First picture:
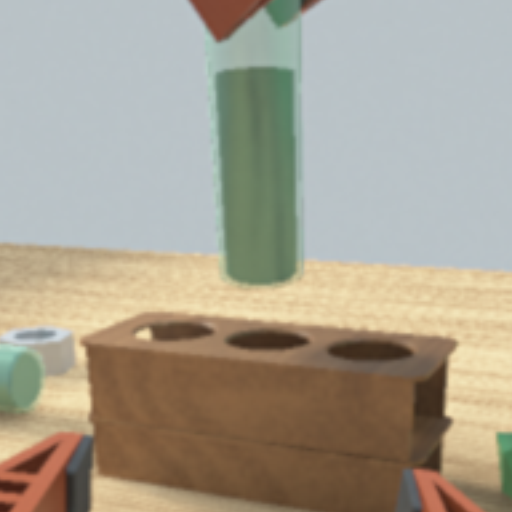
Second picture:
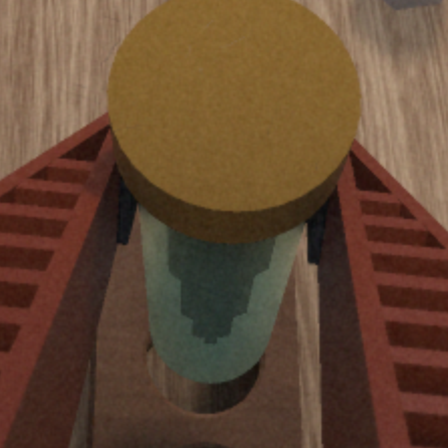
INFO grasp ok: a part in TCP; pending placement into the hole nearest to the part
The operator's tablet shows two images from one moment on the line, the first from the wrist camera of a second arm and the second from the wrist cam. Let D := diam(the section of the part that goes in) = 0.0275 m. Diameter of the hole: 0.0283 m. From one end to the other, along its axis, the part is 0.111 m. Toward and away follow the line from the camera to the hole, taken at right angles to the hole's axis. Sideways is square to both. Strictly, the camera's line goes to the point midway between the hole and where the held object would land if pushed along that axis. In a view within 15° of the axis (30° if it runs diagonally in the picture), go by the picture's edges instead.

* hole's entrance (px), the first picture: (268, 339)
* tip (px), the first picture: (261, 276)
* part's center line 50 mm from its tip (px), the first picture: (255, 114)
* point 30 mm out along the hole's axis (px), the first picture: (267, 248)
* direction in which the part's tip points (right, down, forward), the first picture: [0.03, 0.84, 0.54]
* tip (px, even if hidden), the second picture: (210, 323)
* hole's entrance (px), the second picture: (204, 355)
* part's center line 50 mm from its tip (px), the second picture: (218, 250)
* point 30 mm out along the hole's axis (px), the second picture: (226, 317)
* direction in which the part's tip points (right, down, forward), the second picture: [-0.07, 0.39, 0.92]
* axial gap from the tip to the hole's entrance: 21.1 mm
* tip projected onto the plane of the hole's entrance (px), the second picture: (196, 350)
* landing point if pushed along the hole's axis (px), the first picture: (263, 340)
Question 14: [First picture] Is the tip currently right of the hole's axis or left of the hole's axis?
left
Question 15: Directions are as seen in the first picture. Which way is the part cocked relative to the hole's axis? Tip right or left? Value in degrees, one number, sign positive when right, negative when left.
1
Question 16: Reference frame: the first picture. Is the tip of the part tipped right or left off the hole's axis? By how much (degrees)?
right, 1°
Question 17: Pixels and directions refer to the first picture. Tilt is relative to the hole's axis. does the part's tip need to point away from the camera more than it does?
no
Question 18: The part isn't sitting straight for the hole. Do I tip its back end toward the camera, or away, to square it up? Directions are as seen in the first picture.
Away
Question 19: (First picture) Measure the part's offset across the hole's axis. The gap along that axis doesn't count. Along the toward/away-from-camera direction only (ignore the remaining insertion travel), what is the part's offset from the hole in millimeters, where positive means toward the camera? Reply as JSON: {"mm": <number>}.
{"mm": 1.4}
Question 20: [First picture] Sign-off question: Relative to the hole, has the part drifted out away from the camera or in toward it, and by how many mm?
In toward the camera, 1.4 mm
